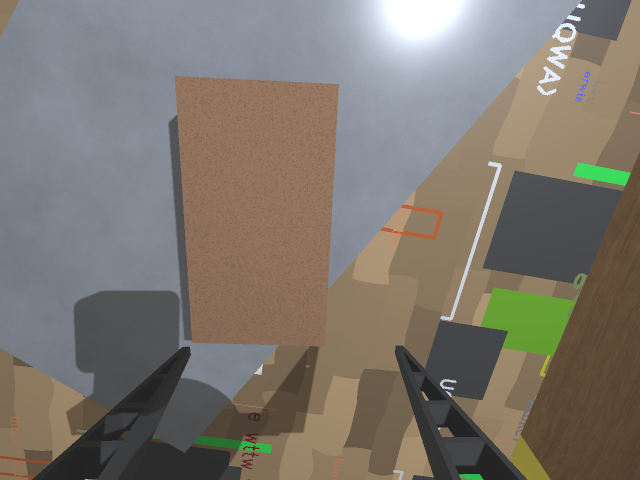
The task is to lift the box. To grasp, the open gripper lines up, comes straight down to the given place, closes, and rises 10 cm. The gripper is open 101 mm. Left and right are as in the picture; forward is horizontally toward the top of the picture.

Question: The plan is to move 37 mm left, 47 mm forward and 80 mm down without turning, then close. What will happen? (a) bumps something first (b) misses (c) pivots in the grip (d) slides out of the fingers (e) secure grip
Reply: a
